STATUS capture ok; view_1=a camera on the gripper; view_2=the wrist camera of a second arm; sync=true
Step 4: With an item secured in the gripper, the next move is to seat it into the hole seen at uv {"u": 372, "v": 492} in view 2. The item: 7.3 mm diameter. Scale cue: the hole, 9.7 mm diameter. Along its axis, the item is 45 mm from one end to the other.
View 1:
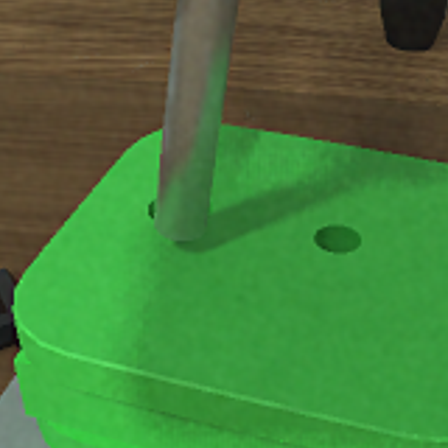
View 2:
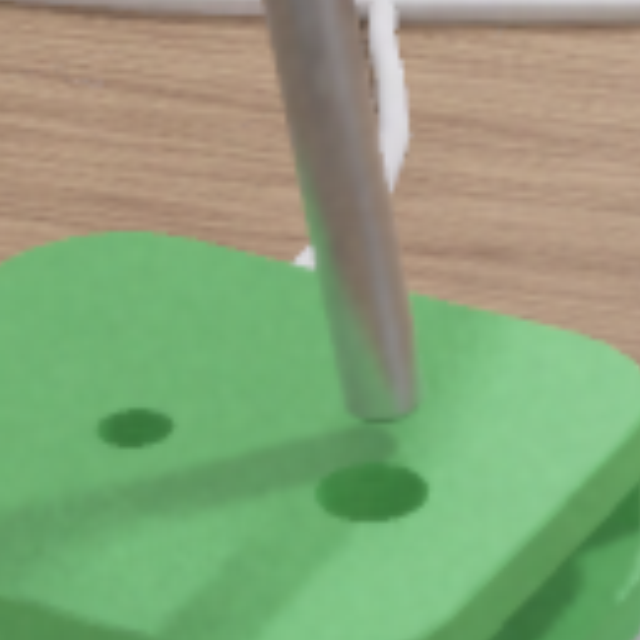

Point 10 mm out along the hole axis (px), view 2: [365, 388]
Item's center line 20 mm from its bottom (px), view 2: [345, 192]

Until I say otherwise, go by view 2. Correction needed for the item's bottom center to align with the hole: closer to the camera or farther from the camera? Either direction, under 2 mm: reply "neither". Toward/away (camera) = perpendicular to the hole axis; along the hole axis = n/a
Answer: Closer

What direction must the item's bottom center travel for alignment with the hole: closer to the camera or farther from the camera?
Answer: Closer
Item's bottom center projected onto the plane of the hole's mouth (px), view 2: [388, 437]
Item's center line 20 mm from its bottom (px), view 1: [194, 106]
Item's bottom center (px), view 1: [179, 230]
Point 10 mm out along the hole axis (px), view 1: [177, 150]
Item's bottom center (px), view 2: [387, 411]

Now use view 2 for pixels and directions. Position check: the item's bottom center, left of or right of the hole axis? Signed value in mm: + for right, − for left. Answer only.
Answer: 1.7

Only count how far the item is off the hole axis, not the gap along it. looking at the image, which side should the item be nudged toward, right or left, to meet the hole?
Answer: left

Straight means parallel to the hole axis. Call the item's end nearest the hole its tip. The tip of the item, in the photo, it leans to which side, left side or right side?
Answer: right
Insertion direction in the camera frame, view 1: [-0.02, 0.76, 0.65]
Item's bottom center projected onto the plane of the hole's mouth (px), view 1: [180, 245]
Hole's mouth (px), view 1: [180, 208]

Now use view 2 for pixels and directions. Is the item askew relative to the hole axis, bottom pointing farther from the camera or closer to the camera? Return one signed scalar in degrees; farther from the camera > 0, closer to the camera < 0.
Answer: -5
